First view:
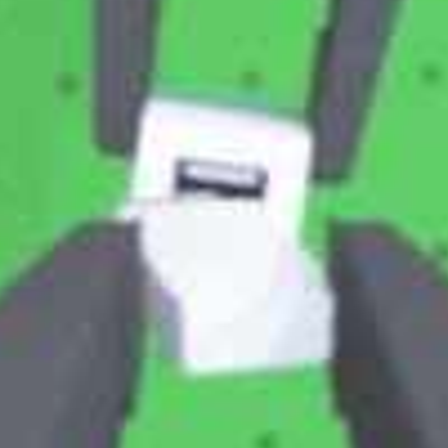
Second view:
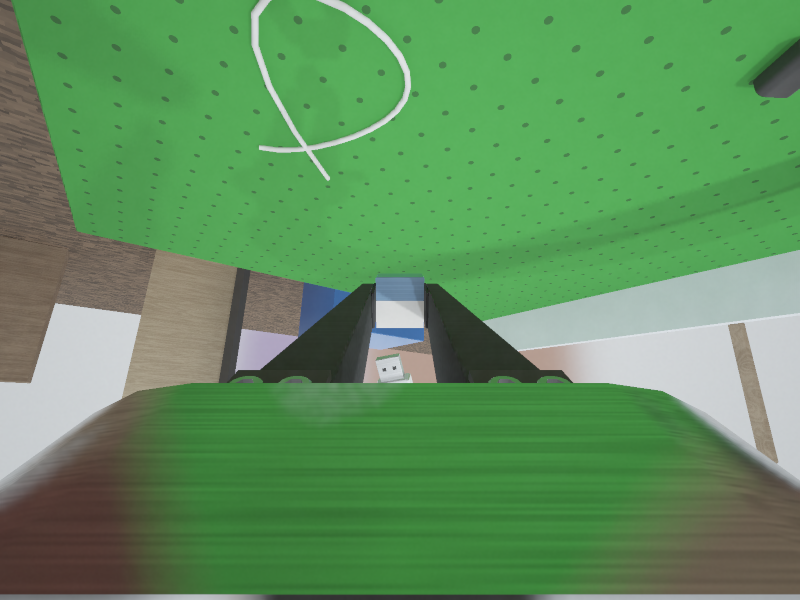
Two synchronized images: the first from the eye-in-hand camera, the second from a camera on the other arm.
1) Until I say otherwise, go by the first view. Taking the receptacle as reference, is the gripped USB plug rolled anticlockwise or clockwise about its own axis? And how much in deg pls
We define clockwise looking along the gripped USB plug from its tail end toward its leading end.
Anticlockwise, 8°

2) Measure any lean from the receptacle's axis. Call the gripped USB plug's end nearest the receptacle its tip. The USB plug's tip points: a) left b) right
a

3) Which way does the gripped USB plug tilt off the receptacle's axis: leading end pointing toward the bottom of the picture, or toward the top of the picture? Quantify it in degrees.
Up, 2°

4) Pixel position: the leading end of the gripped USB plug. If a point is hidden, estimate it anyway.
(167, 211)

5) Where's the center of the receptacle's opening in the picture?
(220, 182)

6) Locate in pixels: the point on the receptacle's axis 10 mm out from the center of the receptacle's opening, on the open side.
(219, 198)

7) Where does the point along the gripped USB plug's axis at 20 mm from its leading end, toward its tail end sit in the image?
(203, 258)

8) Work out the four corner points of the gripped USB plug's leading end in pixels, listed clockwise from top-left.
(119, 197), (214, 191), (214, 225), (120, 232)

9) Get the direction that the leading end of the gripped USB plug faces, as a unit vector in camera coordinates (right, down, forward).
[-0.26, -0.30, 0.92]

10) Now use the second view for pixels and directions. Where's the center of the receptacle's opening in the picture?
(399, 324)

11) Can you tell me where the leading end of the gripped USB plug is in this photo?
(387, 356)

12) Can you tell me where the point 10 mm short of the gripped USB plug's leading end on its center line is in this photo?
(392, 374)

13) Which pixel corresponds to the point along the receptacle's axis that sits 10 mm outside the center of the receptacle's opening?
(399, 343)

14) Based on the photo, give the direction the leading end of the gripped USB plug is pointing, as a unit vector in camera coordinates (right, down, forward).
[-0.24, -0.95, -0.19]

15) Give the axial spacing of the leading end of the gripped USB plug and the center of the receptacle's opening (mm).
17.1 mm

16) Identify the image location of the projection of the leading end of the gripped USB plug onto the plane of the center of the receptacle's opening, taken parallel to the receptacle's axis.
(387, 323)

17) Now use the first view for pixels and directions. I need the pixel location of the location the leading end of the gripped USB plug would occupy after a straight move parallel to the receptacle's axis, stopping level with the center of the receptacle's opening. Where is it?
(172, 182)
